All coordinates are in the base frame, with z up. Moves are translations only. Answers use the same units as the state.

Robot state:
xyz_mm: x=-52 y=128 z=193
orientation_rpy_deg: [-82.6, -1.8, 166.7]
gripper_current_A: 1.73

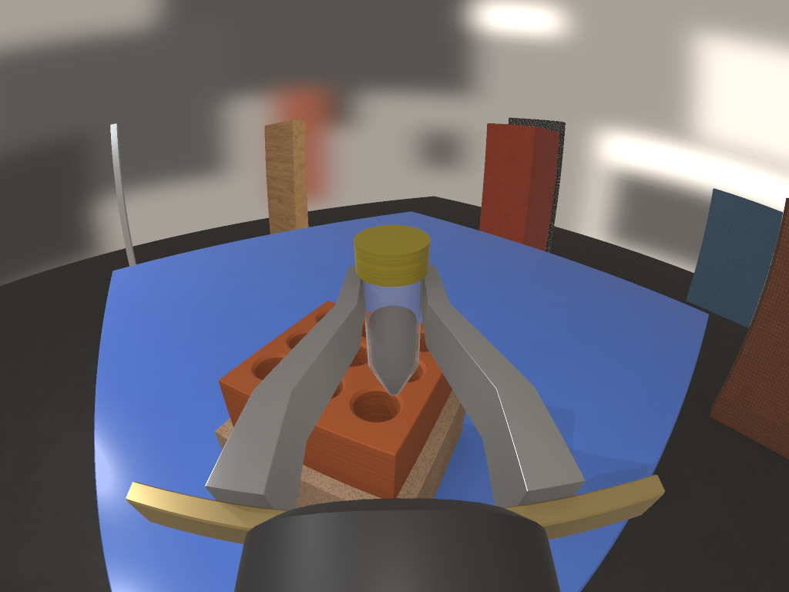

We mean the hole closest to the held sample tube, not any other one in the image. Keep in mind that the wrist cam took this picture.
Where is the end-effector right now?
x=-52 y=128 z=193
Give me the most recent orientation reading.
[-82.6, -1.8, 166.7]
